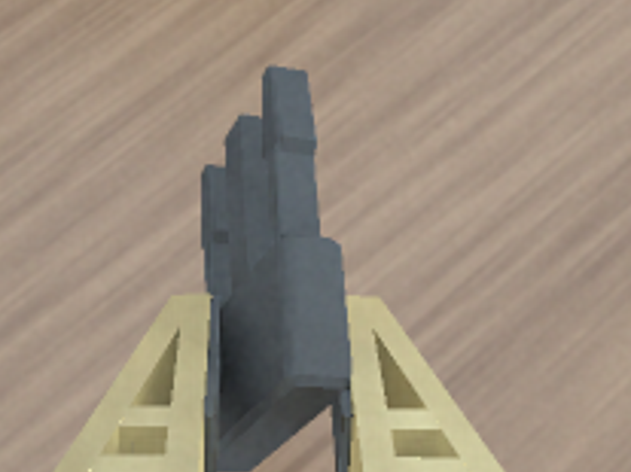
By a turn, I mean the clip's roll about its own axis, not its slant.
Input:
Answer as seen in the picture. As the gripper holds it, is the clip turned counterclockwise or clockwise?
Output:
clockwise
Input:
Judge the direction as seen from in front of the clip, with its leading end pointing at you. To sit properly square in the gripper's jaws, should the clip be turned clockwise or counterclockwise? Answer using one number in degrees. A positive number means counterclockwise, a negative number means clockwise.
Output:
-20
